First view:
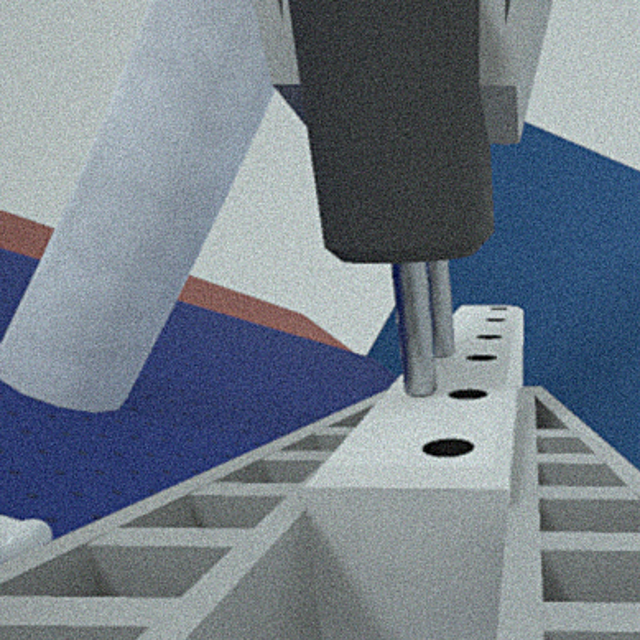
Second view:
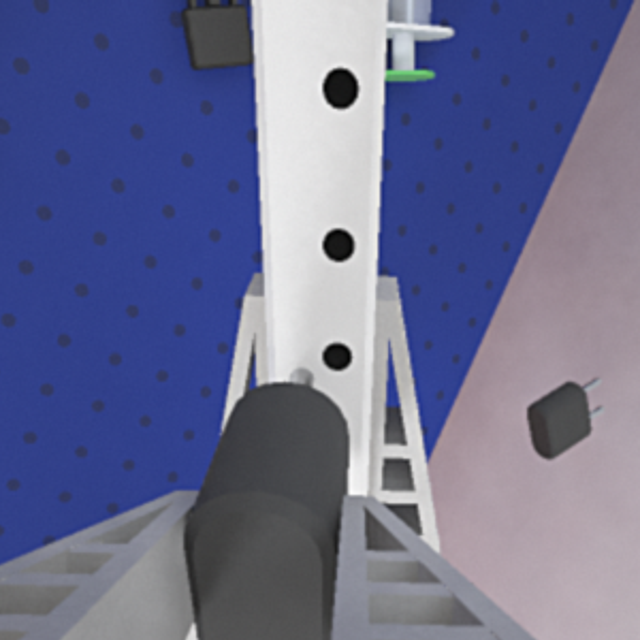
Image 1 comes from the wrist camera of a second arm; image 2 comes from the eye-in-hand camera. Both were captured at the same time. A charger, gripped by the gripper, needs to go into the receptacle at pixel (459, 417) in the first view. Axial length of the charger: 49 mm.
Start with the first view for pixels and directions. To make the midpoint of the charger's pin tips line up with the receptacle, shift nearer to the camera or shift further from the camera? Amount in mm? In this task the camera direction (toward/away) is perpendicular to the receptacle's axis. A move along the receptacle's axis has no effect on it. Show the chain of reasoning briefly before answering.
The first view: tip at (433, 372), receptacle at (459, 417)
The second view: tip at (303, 424), receptacle at (335, 505)
Let g be the gap along the axis, d the offset away from the first view's camera, and s the offset to the right in the first view
s ≈ -3.2 mm
In the first view it looks 6.8 mm out along the axis: 0.95 g + 0.32 d + 0.01 s = 6.8
In the second view it looks -14.7 mm out along the axis: 0.56 g - 0.82 d - 0.16 s = -14.7
Solving: g = 0.8 mm, d = 19.1 mm
So: nearer, 19.1 mm

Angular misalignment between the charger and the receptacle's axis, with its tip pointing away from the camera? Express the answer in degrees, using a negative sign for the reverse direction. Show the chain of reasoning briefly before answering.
If it were straight, the charger would be seen about 76° from end-on
It's seen about 74° from end-on
Its tail end leans 76 - 74 = 2° nearer to the camera, so its tip points further from the camera
So: 2

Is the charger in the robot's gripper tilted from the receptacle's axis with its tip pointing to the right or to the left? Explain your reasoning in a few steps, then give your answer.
Tip at (433, 372)
30 mm back along its center line: (412, 152)
If it were straight, that would be at (424, 153)
The difference has a component of 11.2 px to the left
At about 7.7 px/mm, that's 11.2 / 7.7 = 1.5 mm
Its tail end leans asin(1.5 / 30) = 3° that way, so its tip points to the right
So: right

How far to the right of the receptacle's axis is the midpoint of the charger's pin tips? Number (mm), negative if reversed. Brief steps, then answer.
Tip at (433, 372), receptacle at (459, 417)
Gap along the axis ≈ 0.7 mm
Pushed straight in, it lands at (433, 376)
Its miss has a component of 24.5 px to the left
Scale that way ≈ 7.58 px/mm
Offset = 24.5 / 7.58 = 3.2 mm
So: -3.2

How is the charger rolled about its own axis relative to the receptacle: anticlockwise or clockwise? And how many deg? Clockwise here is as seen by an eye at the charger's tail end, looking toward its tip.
0 degrees

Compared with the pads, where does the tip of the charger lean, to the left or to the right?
right
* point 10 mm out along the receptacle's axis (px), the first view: (457, 332)
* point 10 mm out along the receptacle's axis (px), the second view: (333, 535)
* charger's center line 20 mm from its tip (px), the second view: (289, 485)
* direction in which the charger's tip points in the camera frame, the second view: [0.05, -0.60, 0.80]
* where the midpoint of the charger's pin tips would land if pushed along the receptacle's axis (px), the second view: (303, 422)

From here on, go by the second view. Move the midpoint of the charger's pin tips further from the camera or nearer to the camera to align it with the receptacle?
further

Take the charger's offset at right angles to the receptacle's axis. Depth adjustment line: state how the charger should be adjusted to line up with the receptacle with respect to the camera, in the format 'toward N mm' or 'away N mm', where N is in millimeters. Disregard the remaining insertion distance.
away 17.8 mm
